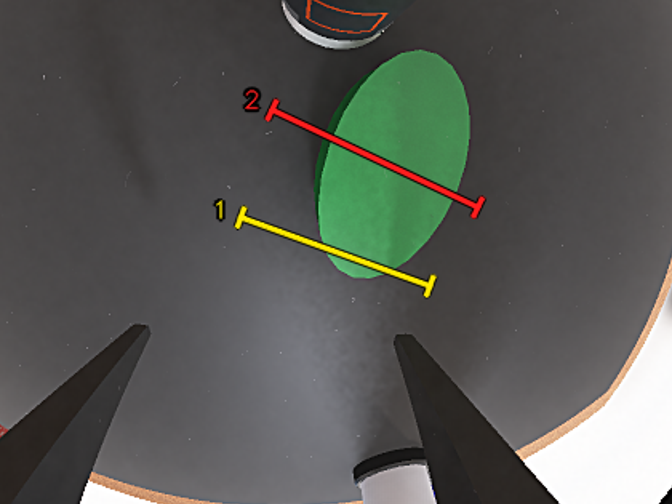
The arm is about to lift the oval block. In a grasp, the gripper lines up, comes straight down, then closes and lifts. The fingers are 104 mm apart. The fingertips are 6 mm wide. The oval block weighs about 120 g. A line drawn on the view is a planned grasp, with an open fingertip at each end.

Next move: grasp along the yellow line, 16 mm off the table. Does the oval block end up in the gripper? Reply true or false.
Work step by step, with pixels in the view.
Open fingertips: (240, 217) and (429, 286)
Way in: clear.
The fingers overlap it by 14 mm from their tips.
They only catch its edge, so the first finger pushes it aside.
Answer: false
